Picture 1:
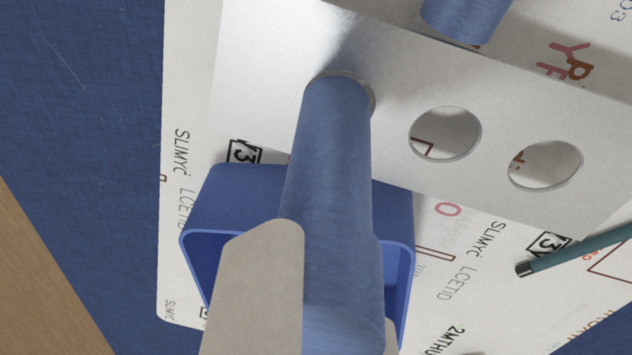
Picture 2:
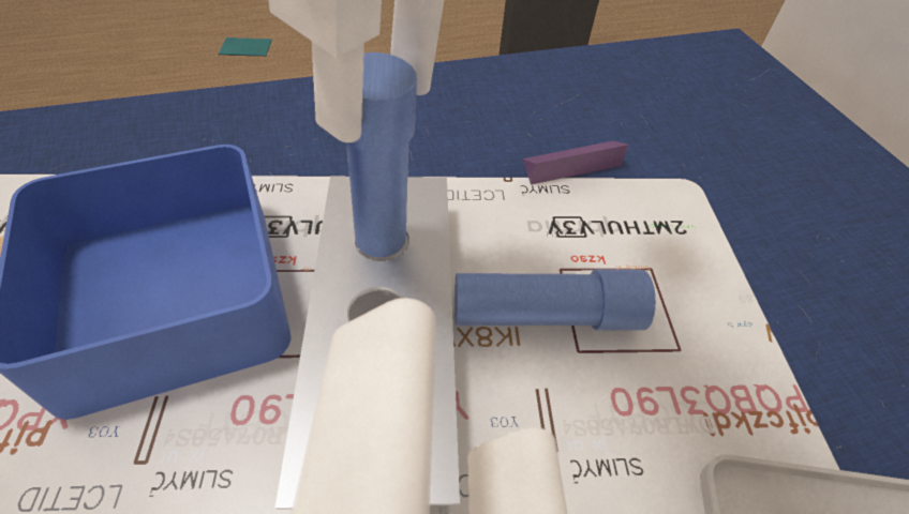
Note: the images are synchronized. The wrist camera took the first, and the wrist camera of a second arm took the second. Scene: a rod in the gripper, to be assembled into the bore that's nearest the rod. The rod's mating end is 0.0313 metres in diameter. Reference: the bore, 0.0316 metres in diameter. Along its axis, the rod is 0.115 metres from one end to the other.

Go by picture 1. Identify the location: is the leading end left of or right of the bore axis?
Left

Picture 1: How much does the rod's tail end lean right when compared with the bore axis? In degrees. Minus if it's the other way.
2

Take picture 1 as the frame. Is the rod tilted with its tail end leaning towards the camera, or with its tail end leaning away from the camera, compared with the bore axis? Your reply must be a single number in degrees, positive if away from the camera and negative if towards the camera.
-2

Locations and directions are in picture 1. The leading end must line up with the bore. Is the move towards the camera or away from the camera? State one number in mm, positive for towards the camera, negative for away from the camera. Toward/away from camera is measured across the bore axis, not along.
0.8

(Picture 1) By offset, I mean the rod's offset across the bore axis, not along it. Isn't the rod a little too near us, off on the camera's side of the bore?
No
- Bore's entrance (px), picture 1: (338, 102)
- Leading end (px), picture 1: (335, 106)
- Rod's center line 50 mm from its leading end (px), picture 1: (328, 178)
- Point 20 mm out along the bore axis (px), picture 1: (334, 128)
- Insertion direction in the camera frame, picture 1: [0.12, -0.67, 0.73]
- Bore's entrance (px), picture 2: (382, 240)
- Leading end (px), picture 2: (380, 237)
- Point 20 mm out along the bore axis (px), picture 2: (380, 218)
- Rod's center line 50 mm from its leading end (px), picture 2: (378, 178)
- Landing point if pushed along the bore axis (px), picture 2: (380, 239)
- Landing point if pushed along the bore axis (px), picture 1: (336, 103)

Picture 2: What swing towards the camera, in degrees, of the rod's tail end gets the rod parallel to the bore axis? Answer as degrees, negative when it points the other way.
-2

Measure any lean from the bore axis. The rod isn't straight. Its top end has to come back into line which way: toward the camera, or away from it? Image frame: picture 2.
away
